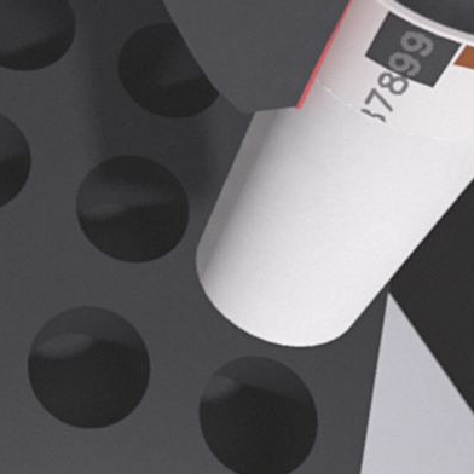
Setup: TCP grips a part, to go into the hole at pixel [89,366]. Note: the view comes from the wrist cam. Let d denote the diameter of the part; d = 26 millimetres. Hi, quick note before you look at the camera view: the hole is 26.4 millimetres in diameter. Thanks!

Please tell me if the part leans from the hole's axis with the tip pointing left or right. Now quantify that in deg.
left, 1°
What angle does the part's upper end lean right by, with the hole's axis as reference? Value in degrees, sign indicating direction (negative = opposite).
1
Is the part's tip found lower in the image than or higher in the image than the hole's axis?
higher
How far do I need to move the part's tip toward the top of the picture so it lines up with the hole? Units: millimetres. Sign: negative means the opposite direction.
-7.0
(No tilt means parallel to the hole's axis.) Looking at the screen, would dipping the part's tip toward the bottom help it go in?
No
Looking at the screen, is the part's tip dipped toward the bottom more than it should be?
Yes
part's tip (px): (277, 274)
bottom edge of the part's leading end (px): (297, 347)
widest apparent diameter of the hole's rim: 124 px
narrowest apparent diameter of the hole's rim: 120 px
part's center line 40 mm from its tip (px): (411, 55)
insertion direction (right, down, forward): [-0.11, 0.26, 0.96]
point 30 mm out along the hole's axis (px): (112, 338)
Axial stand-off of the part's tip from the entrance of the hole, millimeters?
Unclear when looking along the axis: probably 45 to 61 mm. A side view would help.
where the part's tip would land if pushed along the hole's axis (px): (193, 336)
